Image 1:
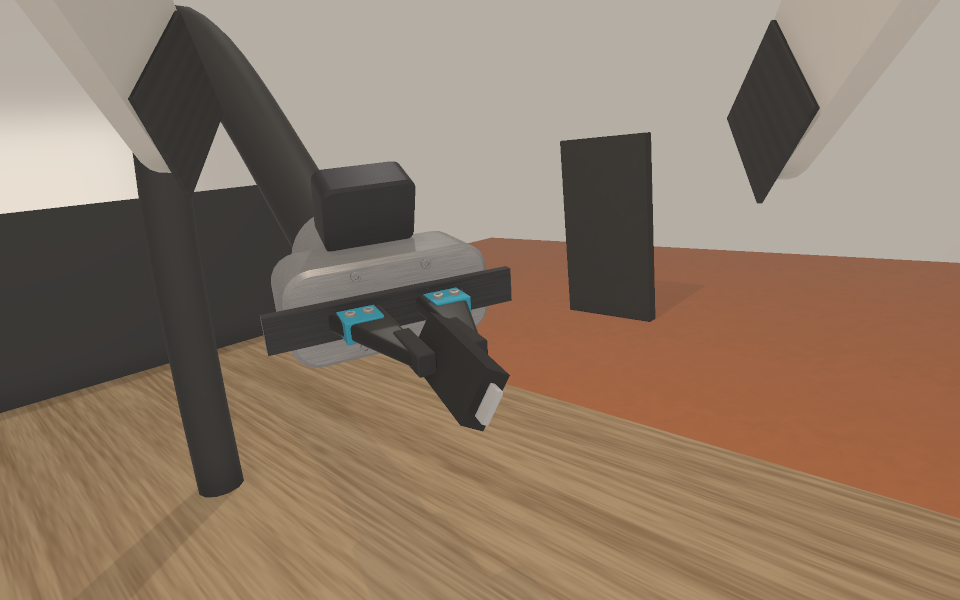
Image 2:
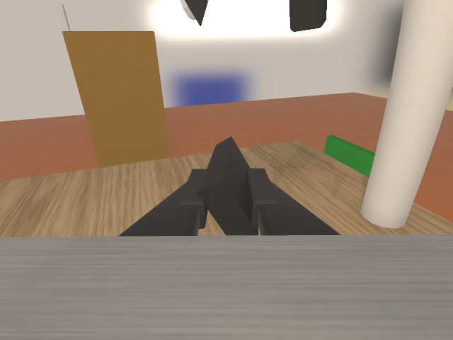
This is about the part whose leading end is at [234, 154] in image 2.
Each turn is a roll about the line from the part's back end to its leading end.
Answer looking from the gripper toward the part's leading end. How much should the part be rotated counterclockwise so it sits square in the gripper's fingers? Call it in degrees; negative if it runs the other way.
-30

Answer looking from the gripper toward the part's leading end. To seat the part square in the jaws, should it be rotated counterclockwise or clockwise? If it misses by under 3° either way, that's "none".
Clockwise
